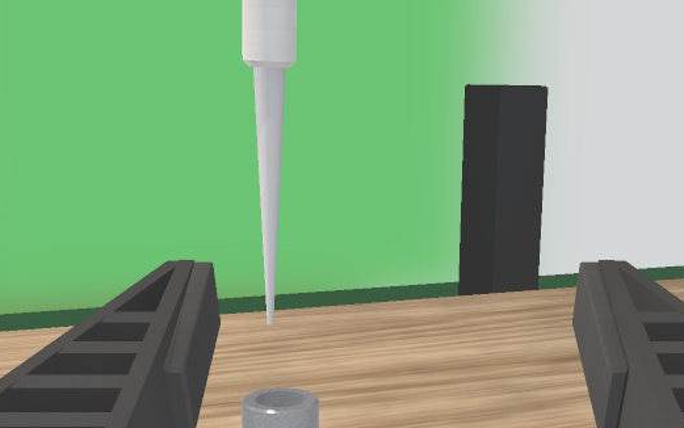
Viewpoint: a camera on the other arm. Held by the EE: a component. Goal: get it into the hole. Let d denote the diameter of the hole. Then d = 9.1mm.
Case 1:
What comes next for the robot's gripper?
Tilt the component's back end 3° to the far side, pivoting on its bottom. Move the component 1.7 mm right and 5.9 mm to the near side. Then slide it straight in.
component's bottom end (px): (270, 323)
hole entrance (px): (280, 398)
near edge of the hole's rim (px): (280, 407)
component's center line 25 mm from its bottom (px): (269, 187)
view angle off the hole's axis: 72°
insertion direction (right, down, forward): [-0.02, 0.97, 0.22]
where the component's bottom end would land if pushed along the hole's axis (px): (271, 389)
